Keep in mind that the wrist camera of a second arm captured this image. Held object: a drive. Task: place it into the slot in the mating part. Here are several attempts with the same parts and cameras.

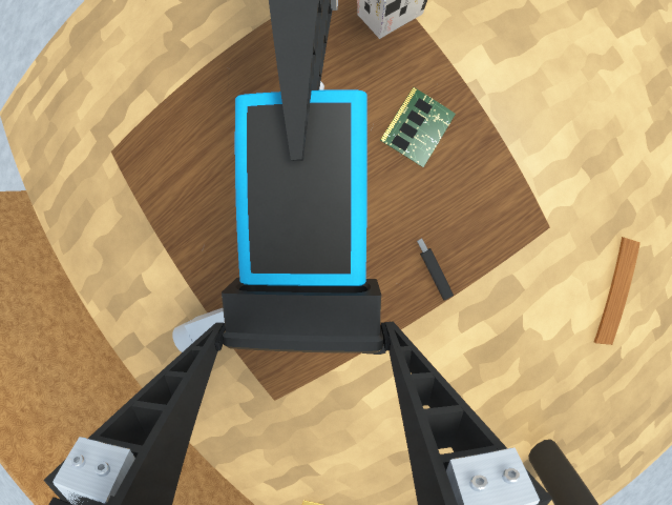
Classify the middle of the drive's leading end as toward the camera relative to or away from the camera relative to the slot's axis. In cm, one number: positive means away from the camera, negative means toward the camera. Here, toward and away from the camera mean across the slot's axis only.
0.0

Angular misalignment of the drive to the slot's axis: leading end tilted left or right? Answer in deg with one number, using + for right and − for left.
0

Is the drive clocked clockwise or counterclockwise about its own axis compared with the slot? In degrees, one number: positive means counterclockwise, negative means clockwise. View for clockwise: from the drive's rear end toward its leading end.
0

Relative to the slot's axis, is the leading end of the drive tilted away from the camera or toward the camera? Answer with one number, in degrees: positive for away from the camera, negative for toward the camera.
0
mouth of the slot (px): [302, 286]
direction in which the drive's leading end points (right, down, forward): [0.00, 0.98, 0.20]

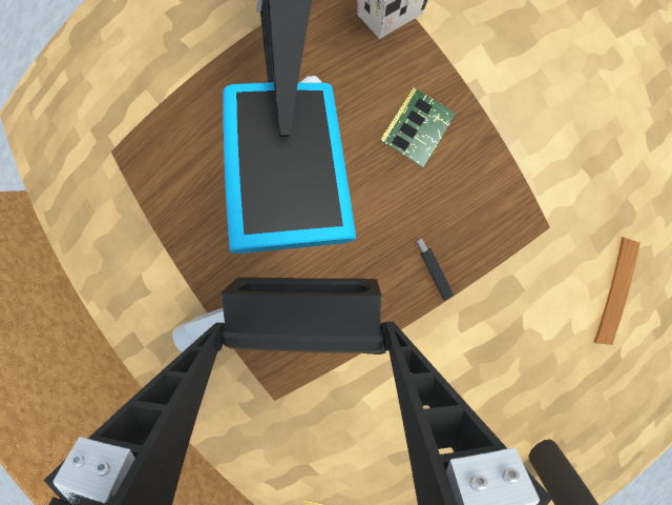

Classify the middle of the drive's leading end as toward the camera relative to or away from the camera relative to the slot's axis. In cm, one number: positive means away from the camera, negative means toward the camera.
0.1

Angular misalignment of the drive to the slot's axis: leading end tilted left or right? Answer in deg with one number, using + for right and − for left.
6

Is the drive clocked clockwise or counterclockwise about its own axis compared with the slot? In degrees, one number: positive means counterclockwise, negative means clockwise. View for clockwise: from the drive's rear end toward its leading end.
17

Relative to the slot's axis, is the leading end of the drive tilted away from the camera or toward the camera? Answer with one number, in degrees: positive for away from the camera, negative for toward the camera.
-20
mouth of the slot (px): [302, 286]
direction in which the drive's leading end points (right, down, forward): [0.14, 0.98, -0.14]

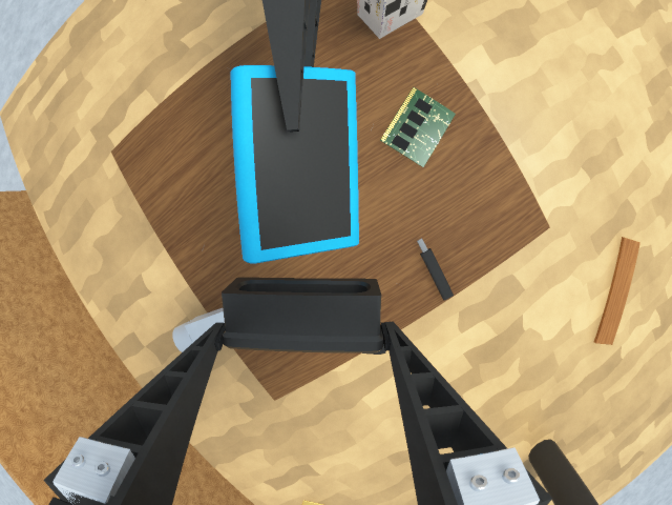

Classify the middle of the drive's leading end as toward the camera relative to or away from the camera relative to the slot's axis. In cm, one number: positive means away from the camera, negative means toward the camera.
0.8

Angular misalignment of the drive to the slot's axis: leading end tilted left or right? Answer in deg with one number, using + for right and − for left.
2

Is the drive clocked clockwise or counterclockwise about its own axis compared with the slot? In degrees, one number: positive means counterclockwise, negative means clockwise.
28

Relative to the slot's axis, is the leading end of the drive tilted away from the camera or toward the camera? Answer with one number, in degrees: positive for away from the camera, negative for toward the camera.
5
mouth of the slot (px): [302, 286]
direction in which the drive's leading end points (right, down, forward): [0.03, 0.95, 0.30]

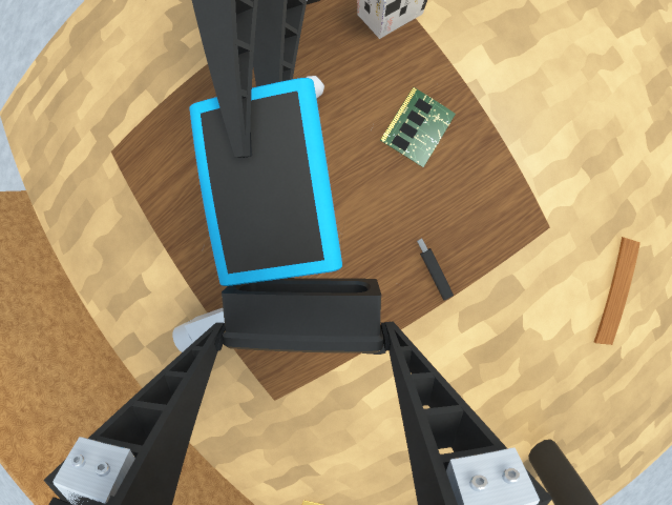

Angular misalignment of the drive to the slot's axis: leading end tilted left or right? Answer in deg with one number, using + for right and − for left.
9

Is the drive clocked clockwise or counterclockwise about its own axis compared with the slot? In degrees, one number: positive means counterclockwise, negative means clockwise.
0

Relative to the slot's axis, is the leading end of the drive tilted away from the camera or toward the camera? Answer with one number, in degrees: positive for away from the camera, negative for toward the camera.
-2
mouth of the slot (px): [302, 286]
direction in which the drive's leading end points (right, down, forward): [0.15, 0.97, 0.20]

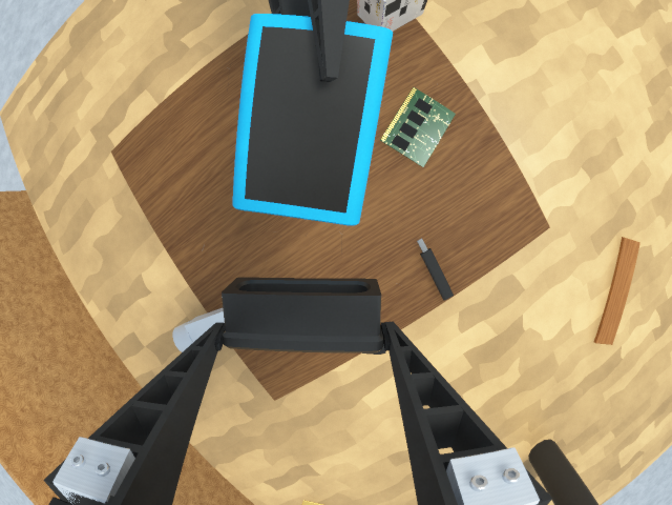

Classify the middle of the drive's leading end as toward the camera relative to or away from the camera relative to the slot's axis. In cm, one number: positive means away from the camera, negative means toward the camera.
0.3

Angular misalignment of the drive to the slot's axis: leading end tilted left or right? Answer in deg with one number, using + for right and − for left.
-7

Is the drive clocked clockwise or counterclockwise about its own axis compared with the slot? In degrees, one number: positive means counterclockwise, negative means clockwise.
1

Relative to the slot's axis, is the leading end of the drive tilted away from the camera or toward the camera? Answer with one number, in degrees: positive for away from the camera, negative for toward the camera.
15
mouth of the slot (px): [302, 286]
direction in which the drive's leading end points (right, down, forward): [-0.15, 0.89, 0.43]

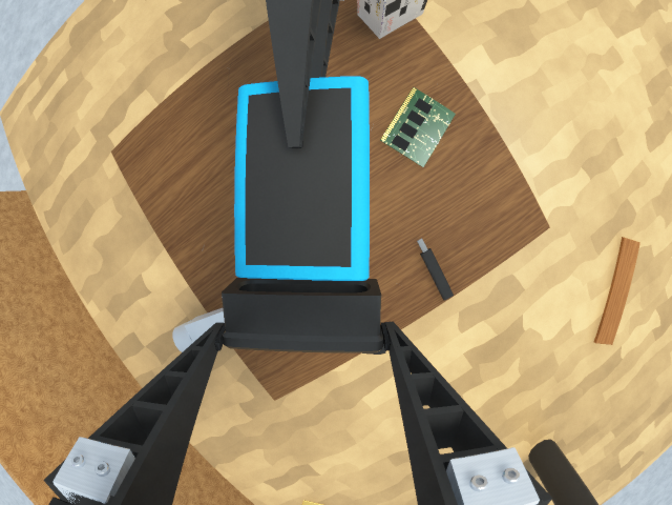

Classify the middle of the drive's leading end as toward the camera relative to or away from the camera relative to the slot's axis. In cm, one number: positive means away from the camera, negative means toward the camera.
-0.9

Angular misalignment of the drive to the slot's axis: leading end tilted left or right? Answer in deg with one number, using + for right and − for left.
-1

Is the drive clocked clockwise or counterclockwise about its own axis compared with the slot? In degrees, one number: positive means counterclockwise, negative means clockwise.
-5

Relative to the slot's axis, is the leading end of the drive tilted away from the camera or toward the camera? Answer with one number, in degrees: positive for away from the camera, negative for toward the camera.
-7
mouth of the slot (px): [302, 286]
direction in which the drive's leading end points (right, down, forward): [0.00, 1.00, 0.09]

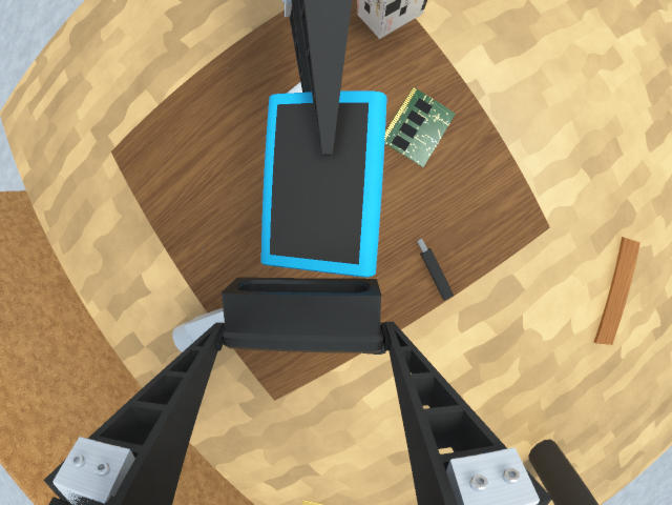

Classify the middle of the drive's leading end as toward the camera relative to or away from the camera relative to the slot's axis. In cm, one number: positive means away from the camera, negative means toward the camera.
1.0

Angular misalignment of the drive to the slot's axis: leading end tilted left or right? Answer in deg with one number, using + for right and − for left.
-4

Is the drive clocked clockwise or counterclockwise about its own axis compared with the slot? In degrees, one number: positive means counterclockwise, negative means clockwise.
-13

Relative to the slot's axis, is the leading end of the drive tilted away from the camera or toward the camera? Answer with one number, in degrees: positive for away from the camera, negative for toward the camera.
-2
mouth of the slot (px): [302, 286]
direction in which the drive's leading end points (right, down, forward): [-0.06, 0.98, 0.17]

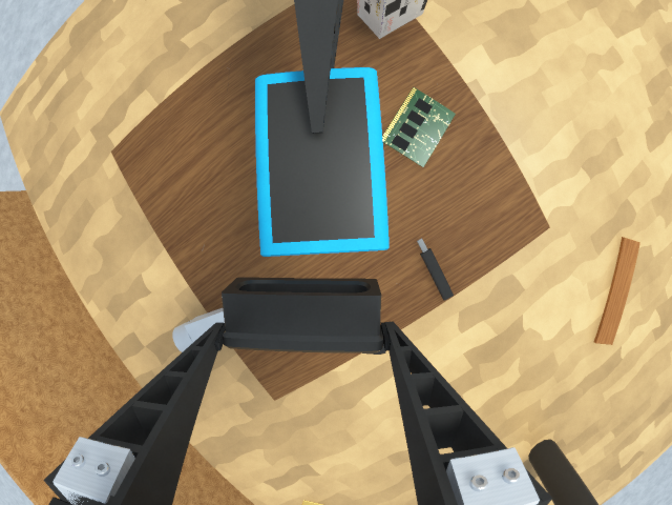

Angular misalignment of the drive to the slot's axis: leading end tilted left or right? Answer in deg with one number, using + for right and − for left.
3

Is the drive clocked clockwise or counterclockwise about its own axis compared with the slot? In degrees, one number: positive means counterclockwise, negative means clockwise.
1

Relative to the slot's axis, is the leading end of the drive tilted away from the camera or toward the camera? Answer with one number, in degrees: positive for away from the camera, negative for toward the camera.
-8
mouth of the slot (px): [302, 286]
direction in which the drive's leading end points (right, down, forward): [0.05, 1.00, 0.07]
